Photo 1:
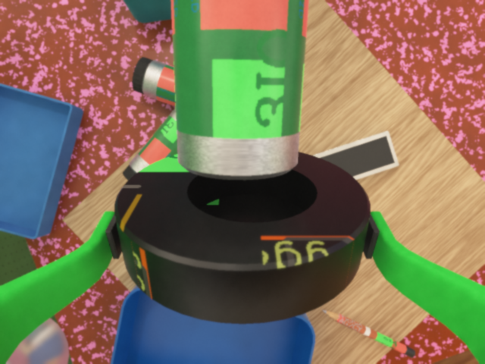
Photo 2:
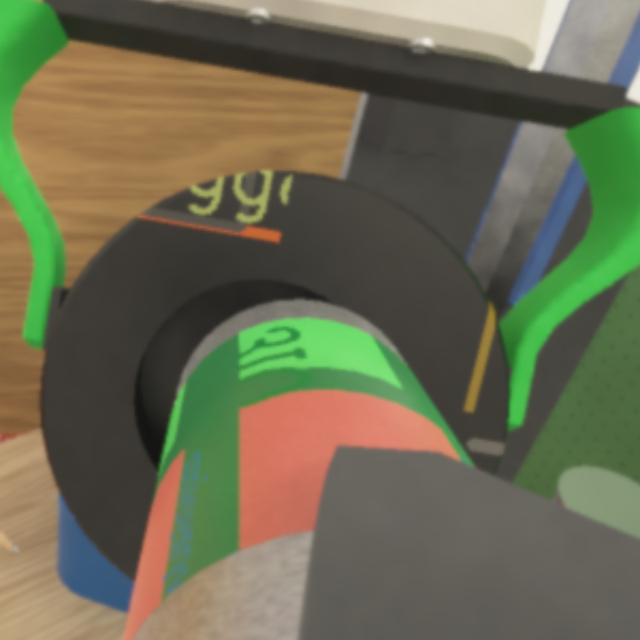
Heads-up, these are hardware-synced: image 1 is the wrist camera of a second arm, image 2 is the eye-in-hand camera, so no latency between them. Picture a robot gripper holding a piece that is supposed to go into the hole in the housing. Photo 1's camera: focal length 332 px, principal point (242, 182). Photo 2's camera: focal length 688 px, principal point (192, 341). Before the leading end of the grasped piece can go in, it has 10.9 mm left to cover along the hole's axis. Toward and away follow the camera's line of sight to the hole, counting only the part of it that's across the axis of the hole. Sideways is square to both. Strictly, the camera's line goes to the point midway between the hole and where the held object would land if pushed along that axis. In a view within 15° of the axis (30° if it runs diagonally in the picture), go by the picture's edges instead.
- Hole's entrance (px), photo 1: (251, 187)
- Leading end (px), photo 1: (237, 164)
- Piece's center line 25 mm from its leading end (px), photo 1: (238, 94)
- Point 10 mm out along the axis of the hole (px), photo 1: (252, 163)
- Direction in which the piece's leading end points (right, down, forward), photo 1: [-0.02, 0.95, 0.30]
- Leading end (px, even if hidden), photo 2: (292, 409)
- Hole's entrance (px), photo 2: (257, 402)
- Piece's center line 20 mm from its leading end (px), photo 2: (301, 461)
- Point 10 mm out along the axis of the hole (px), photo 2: (261, 416)
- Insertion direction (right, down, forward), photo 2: [0.02, -0.17, 0.98]
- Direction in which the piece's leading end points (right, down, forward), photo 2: [0.06, -0.32, 0.95]
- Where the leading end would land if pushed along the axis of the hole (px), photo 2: (285, 395)
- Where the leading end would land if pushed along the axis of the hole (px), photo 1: (238, 190)

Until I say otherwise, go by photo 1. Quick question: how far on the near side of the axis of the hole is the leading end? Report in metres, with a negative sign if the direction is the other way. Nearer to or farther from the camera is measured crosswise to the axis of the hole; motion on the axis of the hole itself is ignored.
+0.0027

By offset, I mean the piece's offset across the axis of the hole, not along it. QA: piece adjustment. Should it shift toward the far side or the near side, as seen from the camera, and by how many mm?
Far side, 2.7 mm

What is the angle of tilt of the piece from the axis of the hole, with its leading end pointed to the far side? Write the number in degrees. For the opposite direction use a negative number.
-9

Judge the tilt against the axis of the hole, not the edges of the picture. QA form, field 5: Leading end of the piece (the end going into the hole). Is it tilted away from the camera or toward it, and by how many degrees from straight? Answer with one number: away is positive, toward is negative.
-9°

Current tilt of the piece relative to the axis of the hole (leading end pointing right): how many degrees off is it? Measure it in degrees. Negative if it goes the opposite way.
-1

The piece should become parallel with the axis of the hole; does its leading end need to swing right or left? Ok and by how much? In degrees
1 degree right
